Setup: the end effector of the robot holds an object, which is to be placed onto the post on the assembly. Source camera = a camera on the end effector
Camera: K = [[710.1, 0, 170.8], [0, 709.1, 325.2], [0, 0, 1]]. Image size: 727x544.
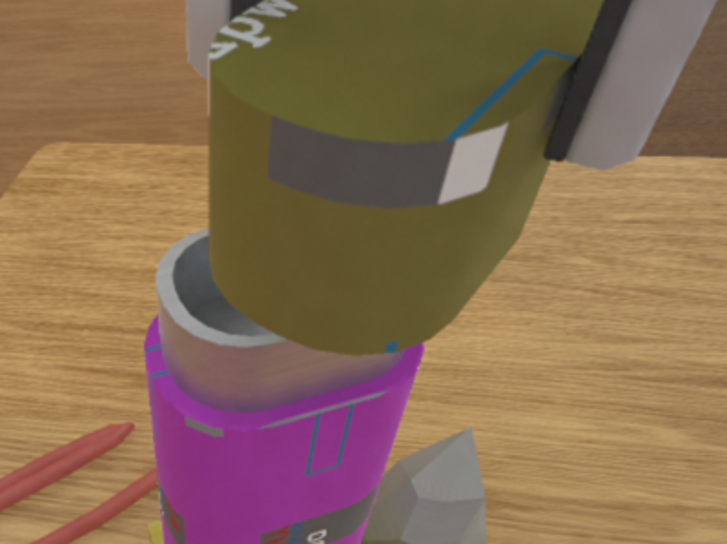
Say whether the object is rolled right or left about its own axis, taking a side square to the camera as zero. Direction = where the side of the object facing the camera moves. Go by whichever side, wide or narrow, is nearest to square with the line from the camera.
Left
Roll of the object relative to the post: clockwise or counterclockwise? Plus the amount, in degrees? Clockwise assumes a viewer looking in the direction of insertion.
Counterclockwise, 32.1°
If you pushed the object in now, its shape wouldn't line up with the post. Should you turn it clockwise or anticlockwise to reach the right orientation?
Turn it clockwise.
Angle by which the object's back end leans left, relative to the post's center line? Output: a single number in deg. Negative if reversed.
0.0
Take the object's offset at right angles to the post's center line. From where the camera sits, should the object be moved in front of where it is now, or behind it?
behind
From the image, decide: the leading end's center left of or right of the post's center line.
Right
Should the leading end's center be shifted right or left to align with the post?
Left
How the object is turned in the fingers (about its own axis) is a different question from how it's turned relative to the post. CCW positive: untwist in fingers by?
+11.4°
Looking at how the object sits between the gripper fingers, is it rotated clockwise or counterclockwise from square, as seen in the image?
Clockwise
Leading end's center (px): (370,228)
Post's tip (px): (290,267)
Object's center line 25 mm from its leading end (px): (406,56)
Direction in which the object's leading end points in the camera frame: [0.04, 0.69, 0.73]
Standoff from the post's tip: 19 mm
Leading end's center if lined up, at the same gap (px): (301,174)
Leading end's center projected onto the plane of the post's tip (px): (350,322)
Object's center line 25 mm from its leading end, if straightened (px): (406,56)
